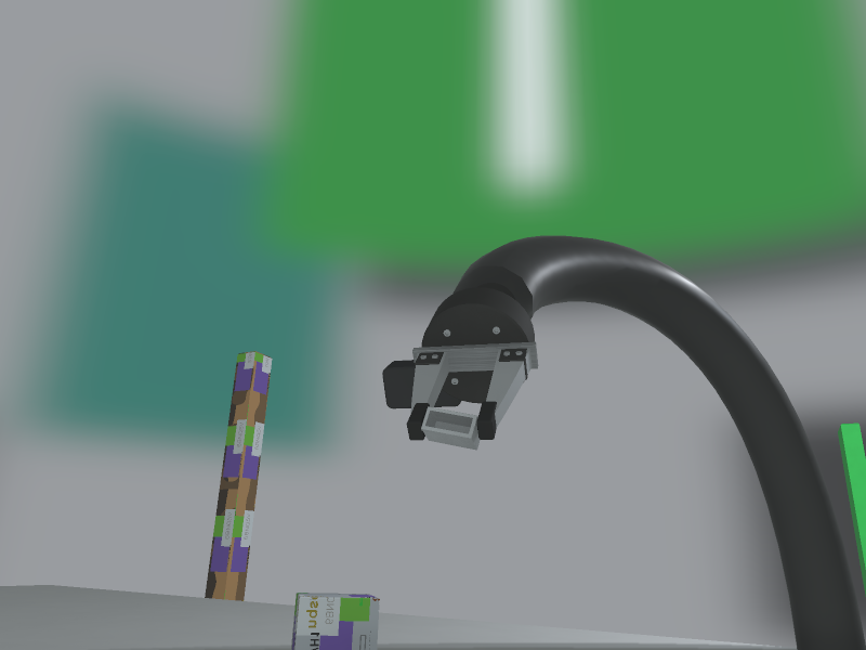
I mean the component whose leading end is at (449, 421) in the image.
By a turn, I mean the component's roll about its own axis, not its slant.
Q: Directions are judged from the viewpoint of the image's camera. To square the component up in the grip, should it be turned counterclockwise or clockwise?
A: counterclockwise

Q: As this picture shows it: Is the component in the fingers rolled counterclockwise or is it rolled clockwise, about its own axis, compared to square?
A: clockwise

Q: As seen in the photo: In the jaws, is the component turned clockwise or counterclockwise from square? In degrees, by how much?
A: clockwise, 12°
